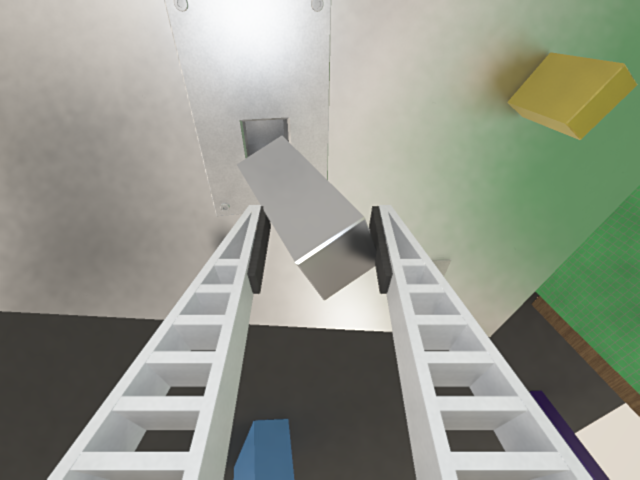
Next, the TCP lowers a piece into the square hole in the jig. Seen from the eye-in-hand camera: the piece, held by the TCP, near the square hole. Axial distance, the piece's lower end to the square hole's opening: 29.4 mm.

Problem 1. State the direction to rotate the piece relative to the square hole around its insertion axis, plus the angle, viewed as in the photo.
clockwise, 24°
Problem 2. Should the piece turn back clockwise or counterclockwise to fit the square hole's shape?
clockwise
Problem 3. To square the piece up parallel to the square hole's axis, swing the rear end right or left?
Left
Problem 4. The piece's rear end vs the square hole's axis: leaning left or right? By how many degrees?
Right, 15°
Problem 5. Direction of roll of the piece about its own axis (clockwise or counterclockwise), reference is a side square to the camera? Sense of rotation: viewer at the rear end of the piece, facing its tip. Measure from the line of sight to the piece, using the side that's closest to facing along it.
Clockwise
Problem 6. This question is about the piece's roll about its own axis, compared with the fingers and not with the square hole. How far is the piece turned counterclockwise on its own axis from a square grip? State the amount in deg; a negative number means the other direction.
+23
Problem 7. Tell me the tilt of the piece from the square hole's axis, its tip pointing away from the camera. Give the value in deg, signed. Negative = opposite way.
-3
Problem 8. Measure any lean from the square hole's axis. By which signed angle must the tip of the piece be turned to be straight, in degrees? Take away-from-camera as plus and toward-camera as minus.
+3°
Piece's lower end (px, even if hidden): (271, 170)
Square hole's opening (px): (267, 143)
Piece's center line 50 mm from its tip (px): (332, 249)
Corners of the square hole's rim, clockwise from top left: (242, 122), (287, 119), (290, 162), (248, 165)
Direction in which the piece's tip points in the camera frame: [-0.43, -0.58, 0.69]
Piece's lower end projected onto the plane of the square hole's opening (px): (267, 142)
